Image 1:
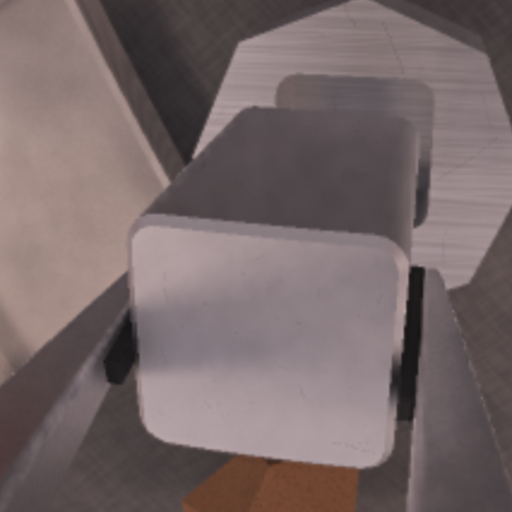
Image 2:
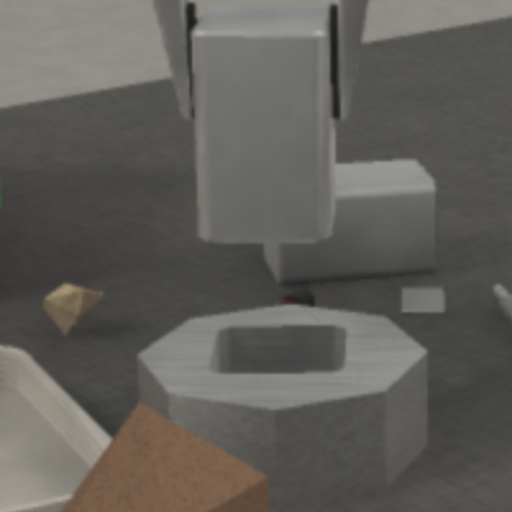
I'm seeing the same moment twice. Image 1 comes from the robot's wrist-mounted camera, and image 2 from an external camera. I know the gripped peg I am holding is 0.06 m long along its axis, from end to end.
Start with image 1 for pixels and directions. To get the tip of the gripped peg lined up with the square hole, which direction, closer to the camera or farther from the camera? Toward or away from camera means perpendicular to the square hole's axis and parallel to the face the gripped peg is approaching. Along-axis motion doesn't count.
farther
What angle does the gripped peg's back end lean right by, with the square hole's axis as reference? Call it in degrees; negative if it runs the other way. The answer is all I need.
0
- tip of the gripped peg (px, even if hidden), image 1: [322, 199]
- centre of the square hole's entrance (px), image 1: [352, 153]
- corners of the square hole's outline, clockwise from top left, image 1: [275, 72], [435, 80], [426, 231], [275, 221]
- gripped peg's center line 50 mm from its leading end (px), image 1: [274, 321]
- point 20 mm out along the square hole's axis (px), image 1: [343, 180]
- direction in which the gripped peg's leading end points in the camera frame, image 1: [0.09, -0.26, 0.96]
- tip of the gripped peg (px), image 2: [269, 224]
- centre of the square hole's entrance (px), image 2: [279, 348]
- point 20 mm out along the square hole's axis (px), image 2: [277, 283]
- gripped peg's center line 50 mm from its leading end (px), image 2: [264, 52]
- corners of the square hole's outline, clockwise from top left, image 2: [218, 326], [347, 325], [344, 372], [207, 374]
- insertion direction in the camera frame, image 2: [-0.01, 0.96, 0.29]
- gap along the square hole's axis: 37.4 mm
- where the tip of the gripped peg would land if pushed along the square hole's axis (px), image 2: [272, 346]
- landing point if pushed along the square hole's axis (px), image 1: [344, 145]
